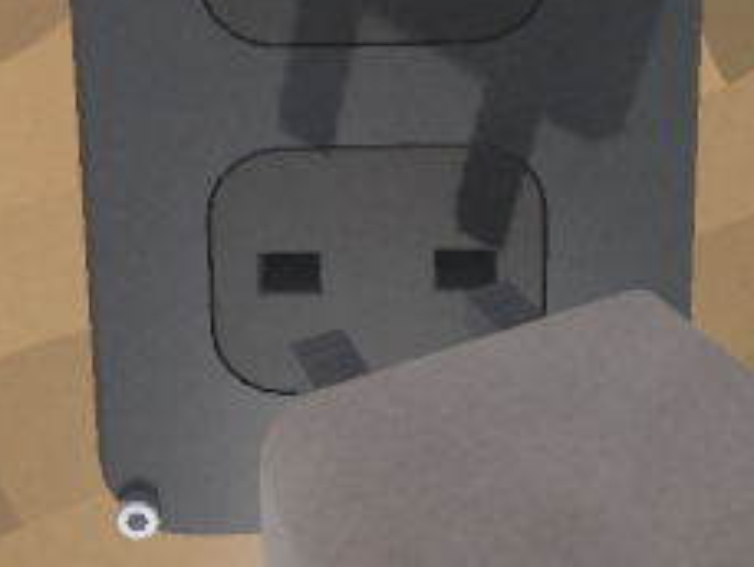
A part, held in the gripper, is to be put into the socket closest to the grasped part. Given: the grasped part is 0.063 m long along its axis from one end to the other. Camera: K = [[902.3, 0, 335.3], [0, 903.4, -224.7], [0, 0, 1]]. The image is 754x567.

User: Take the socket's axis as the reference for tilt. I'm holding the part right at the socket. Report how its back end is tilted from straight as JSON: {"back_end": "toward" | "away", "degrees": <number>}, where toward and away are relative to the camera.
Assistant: {"back_end": "toward", "degrees": 4}
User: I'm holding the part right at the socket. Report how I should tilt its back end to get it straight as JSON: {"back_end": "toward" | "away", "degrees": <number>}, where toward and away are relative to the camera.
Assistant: {"back_end": "away", "degrees": 4}
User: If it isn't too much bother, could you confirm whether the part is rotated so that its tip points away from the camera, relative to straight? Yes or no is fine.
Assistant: Yes
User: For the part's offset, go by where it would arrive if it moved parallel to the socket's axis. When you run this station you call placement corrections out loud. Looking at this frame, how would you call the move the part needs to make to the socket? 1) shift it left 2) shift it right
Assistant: 1
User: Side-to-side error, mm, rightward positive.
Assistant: 2 mm
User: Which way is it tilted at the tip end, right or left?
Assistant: left
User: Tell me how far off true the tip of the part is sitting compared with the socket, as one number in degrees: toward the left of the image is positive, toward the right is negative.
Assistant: 23°
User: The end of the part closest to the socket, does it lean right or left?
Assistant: It leans left.
